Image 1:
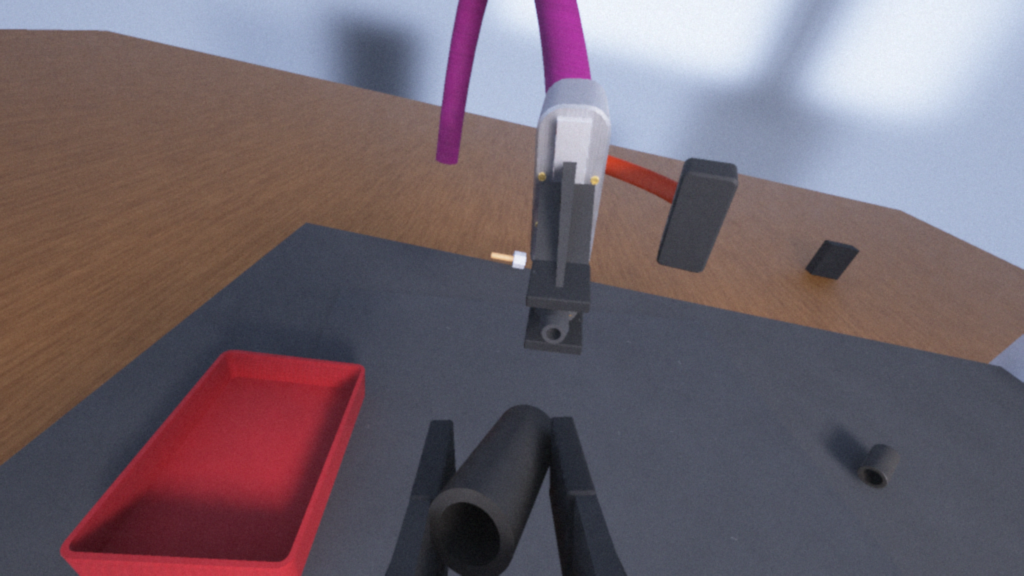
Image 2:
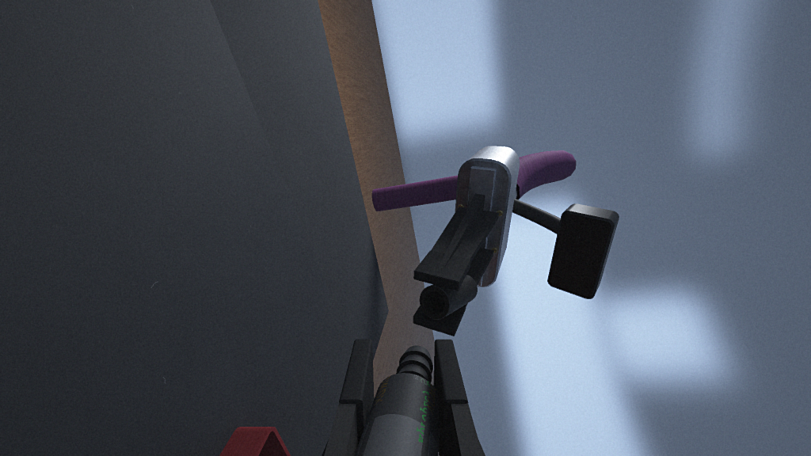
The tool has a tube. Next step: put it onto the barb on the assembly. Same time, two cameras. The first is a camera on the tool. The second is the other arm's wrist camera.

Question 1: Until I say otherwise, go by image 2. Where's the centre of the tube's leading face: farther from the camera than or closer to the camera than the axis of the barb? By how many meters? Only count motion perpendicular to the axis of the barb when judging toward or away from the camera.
farther, 0.0048 m

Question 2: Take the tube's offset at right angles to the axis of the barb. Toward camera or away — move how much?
4.8 mm toward the camera.
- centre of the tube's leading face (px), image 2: (433,302)
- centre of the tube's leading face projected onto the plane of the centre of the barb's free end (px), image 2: (422,369)
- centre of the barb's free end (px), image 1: (553,334)
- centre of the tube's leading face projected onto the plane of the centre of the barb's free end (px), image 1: (541,329)

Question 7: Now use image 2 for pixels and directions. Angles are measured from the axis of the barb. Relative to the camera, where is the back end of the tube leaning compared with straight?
Away from the camera

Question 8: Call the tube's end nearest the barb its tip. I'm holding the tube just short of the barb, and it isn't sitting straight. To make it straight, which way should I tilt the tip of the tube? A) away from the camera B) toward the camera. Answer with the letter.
A
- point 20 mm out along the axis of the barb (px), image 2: (424,326)
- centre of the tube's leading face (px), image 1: (527,434)
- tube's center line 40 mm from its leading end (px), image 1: (471,529)
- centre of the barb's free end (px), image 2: (417,356)
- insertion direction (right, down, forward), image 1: [0.15, -0.49, 0.86]
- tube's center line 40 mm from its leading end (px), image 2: (463,288)

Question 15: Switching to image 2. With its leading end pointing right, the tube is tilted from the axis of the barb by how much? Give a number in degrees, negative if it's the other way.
-24

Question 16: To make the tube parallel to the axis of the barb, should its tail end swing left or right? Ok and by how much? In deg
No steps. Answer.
left, 24°
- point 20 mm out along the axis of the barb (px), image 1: (550,367)
